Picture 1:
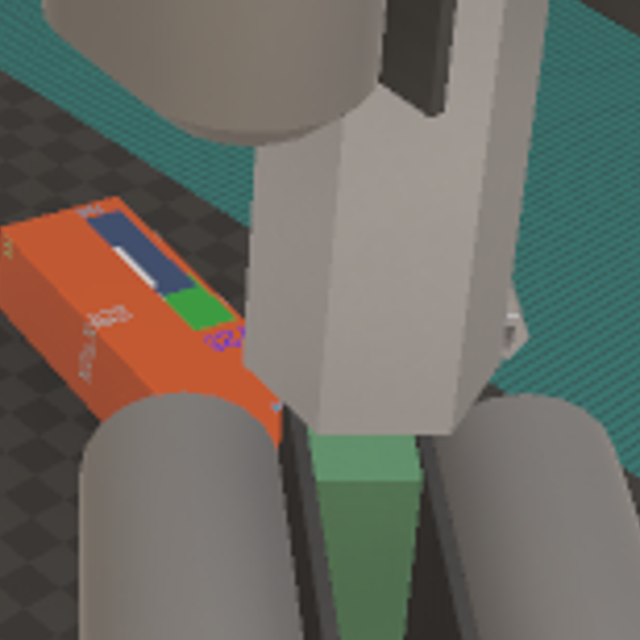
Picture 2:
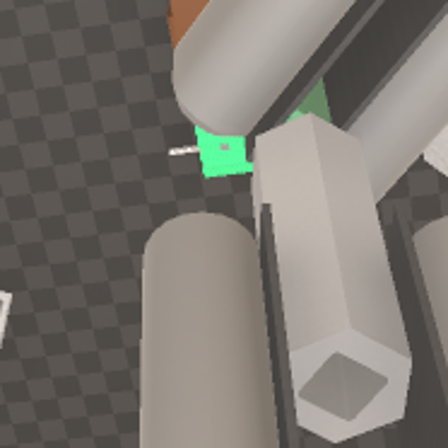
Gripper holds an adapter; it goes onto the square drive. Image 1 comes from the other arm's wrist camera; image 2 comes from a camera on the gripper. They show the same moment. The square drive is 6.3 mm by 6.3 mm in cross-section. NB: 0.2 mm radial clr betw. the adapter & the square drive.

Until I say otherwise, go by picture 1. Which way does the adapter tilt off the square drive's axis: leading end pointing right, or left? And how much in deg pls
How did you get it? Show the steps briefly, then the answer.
Leading end at (370, 368)
10 mm back along its center line: (384, 223)
If it were straight, that would be at (384, 223)
The difference has a component of 0.1 px right
At about 18.26 px/mm, that's 0.1 / 18.26 = 0.0 mm
Its back end leans asin(0.0 / 10) = 0° that way
So: 0 degrees

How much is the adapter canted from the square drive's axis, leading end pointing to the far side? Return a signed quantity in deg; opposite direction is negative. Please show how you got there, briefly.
Leading end at (370, 368)
10 mm back along its center line: (384, 223)
If it were straight, that would be at (384, 223)
The difference has a component of 0.1 px to the near side
At about 9.94 px/mm, that's 0.1 / 9.94 = 0.0 mm
Its back end leans asin(0.0 / 10) = 0° that way
So: 0

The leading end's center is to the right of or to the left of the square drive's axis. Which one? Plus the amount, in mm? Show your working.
Leading end at (370, 368), square drive at (362, 446)
Gap along the axis ≈ 5.8 mm
Pushed straight on, it lands at (362, 447)
Its miss has a component of 0.2 px right
Scale that way ≈ 17.12 px/mm
Offset = 0.2 / 17.12 = 0.0 mm
So: 0.0 mm
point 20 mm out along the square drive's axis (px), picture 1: (391, 157)
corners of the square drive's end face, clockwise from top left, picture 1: (304, 413), (409, 413), (423, 481), (313, 481)
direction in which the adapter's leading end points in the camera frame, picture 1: [0.00, 0.83, 0.55]
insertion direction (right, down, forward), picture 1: [0.00, 0.83, 0.55]
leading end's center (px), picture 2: (304, 162)
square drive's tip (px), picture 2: (300, 137)
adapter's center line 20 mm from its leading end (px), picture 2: (321, 259)
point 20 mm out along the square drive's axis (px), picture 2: (315, 229)
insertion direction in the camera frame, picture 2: [0.02, -0.48, 0.88]
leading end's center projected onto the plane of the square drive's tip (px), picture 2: (300, 137)
